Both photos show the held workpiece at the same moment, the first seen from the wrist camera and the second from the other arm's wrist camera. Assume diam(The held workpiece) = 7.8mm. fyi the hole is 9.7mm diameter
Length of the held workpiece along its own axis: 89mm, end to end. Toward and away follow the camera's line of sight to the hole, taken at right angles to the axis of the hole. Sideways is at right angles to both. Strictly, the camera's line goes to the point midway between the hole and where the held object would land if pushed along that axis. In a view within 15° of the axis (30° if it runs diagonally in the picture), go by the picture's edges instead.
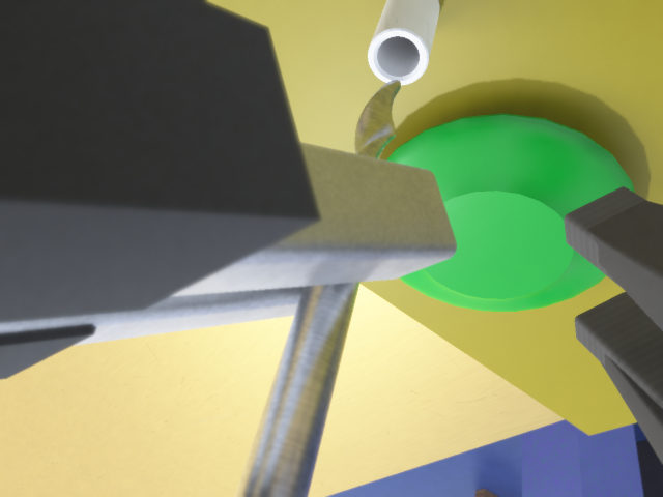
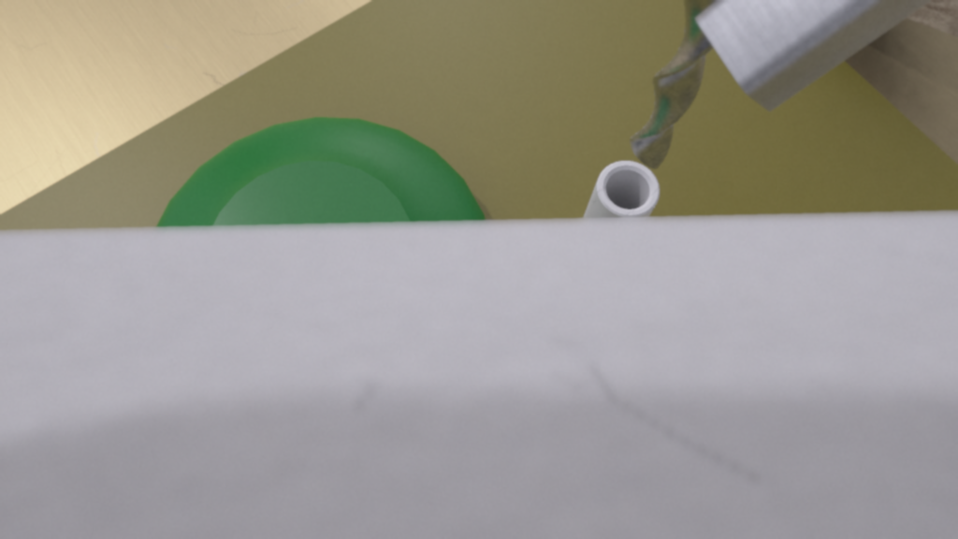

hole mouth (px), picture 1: (397, 58)
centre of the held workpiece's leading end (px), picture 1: (387, 92)
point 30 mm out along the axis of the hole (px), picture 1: (374, 135)
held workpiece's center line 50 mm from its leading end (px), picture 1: (335, 273)
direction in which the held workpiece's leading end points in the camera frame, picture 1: [0.22, -0.72, 0.66]
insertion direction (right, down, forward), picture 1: [0.22, -0.71, 0.67]
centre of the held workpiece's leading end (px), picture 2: (644, 154)
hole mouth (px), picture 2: (628, 187)
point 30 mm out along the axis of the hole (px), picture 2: (665, 111)
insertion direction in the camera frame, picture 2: [-0.01, 0.34, 0.94]
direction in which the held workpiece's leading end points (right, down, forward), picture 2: [0.01, 0.34, 0.94]
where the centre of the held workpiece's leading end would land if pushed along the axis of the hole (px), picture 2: (628, 187)
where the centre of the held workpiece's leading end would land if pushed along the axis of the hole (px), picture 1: (397, 58)
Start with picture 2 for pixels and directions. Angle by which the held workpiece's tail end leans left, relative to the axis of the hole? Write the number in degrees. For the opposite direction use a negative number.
1.1
